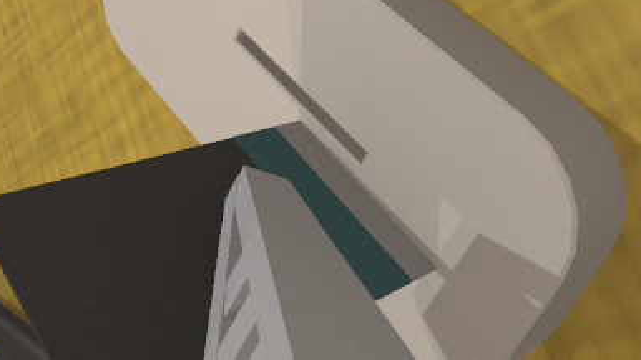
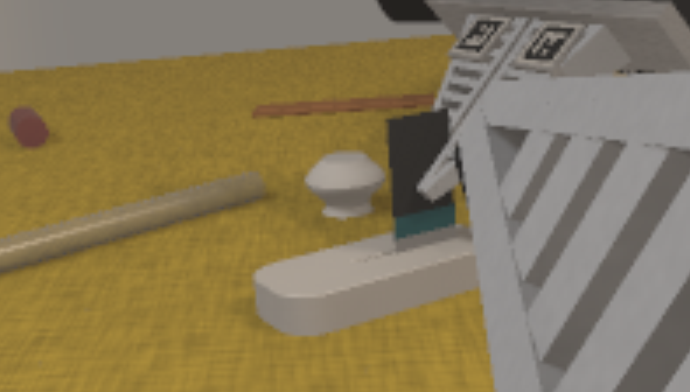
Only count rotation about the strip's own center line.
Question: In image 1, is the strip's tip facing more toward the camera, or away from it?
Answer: away
